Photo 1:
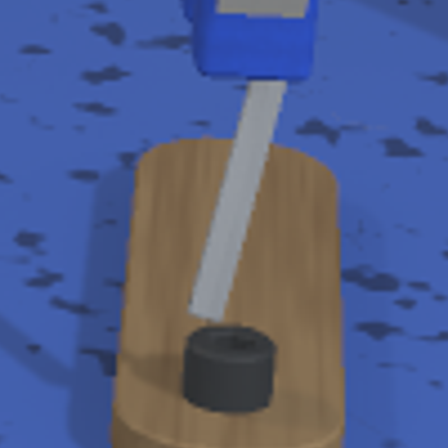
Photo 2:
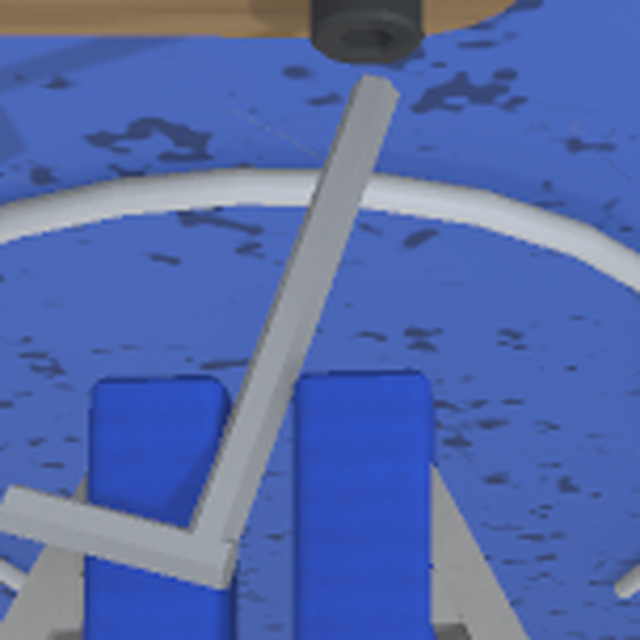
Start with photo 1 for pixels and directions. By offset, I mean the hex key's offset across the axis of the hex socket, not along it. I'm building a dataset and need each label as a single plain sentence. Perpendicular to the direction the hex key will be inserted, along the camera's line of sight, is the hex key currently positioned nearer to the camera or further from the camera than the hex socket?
It is positioned nearer to the camera.

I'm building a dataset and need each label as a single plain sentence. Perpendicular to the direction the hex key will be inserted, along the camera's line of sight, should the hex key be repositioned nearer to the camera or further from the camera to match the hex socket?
It should be repositioned further from the camera.

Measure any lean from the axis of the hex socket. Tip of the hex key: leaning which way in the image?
Left

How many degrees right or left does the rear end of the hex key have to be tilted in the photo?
10° left.

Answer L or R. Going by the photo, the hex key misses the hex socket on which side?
L

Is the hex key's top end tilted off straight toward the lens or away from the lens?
Away from the lens, 18 degrees.

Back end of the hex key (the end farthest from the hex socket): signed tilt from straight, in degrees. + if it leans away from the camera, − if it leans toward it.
18°
